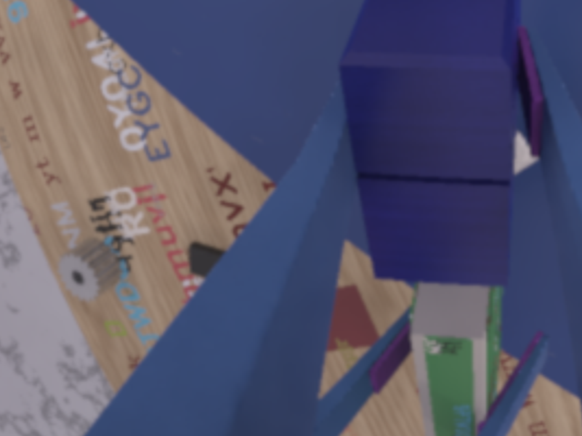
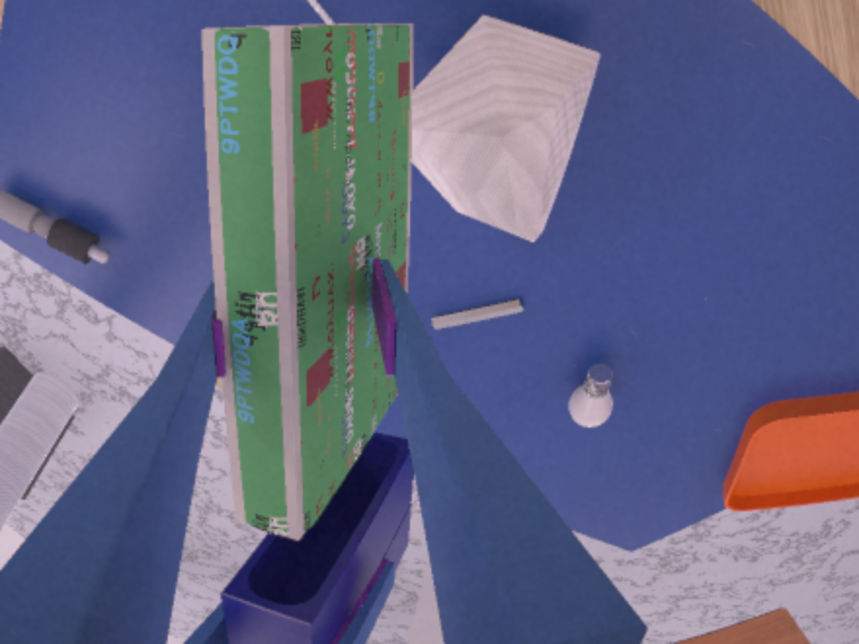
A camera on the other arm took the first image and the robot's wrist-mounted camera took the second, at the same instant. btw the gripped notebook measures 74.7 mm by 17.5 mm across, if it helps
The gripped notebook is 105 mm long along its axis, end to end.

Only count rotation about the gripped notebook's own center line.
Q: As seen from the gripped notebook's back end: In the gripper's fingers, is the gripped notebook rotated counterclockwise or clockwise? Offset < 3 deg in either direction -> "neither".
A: clockwise

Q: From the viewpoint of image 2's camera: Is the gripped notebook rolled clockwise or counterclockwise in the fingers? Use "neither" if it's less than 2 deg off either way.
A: clockwise

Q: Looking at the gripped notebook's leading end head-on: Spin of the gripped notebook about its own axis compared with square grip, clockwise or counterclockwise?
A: counterclockwise

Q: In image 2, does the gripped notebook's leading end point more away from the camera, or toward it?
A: away
